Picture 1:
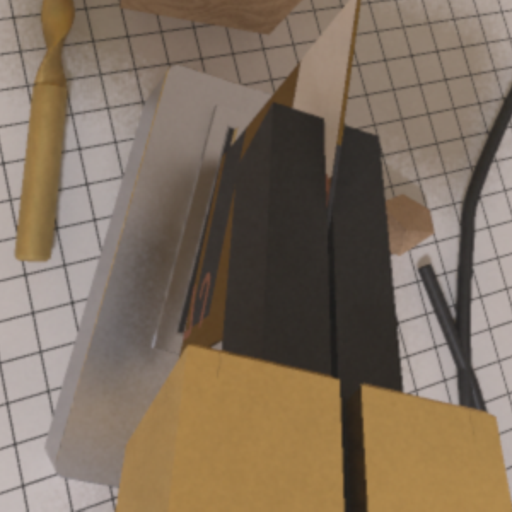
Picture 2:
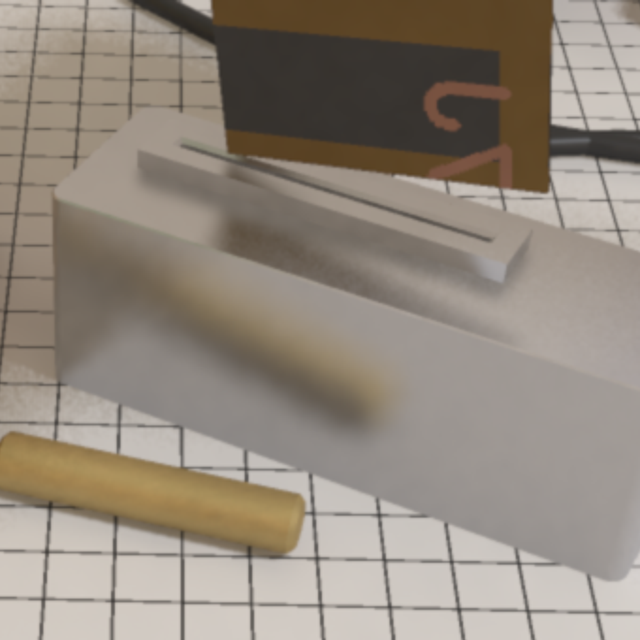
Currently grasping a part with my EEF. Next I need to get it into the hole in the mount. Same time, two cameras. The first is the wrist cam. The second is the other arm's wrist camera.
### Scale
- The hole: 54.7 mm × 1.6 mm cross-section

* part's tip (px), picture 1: (202, 255)
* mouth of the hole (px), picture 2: (330, 188)
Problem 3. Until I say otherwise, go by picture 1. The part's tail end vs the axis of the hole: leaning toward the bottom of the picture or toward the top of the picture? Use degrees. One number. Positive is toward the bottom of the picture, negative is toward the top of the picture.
-10
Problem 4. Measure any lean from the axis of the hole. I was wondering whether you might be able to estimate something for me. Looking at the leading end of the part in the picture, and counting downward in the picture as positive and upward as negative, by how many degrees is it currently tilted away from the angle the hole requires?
+10°
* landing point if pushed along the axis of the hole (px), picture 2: (377, 205)
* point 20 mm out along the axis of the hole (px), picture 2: (343, 71)
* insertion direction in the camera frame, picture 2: [-0.03, 0.68, 0.73]
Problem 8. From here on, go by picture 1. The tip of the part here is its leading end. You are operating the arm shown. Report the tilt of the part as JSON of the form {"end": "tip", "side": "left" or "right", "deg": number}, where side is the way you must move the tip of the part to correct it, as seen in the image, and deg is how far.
{"end": "tip", "side": "right", "deg": 2}
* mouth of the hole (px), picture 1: (208, 225)
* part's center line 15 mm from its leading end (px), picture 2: (377, 80)
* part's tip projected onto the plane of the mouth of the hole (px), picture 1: (197, 257)
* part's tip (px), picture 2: (381, 172)
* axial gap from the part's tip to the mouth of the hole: 5.8 mm
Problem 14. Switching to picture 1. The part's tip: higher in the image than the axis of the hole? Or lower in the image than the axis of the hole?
lower
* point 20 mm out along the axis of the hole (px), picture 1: (228, 216)
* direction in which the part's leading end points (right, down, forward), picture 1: [-0.38, 0.41, 0.83]
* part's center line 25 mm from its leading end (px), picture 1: (232, 226)
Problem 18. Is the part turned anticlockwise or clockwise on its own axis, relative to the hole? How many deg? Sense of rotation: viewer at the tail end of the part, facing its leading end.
0°
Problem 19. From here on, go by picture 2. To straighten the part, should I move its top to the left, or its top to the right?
Top to the right
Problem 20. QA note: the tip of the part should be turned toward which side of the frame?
Left
